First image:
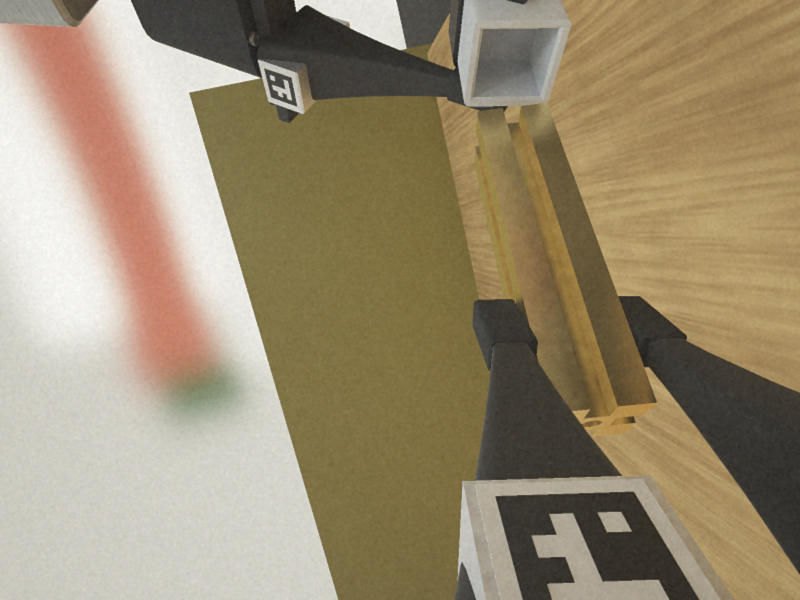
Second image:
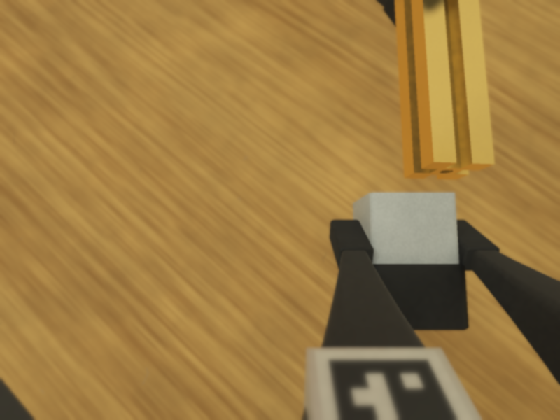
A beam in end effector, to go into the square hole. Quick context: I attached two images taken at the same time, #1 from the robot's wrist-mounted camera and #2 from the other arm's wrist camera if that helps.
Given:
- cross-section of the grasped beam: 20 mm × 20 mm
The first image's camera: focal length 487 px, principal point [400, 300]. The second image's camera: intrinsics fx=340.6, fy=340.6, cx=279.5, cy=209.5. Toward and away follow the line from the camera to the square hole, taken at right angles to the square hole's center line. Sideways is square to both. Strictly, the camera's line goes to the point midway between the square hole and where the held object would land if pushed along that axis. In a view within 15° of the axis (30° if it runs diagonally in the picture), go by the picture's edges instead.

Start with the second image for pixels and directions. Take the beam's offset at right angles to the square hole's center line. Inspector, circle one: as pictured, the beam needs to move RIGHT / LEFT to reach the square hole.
Left
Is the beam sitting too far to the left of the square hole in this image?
No
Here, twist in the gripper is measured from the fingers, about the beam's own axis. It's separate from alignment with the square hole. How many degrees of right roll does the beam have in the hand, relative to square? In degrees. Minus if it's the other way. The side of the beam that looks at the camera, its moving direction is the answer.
5
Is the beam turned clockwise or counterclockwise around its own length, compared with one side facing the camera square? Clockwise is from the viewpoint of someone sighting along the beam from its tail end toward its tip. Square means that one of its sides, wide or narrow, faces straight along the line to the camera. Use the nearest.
counterclockwise
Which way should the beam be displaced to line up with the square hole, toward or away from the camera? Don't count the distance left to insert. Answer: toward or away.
toward
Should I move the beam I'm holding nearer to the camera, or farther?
I should move it nearer.
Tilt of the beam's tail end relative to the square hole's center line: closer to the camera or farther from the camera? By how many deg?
farther, 2°
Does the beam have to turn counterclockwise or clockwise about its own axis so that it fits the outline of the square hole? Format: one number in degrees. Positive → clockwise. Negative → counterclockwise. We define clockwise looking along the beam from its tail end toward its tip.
5
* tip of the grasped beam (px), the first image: [508, 135]
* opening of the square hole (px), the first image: [514, 66]
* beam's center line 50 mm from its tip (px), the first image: [546, 268]
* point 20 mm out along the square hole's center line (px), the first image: [525, 111]
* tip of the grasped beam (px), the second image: [446, 171]
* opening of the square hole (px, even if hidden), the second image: [398, 198]
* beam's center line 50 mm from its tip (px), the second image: [436, 37]
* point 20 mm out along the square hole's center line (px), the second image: [396, 140]
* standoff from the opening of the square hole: 9 mm
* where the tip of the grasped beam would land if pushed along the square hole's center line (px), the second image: [447, 198]
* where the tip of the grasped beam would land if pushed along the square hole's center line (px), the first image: [503, 115]
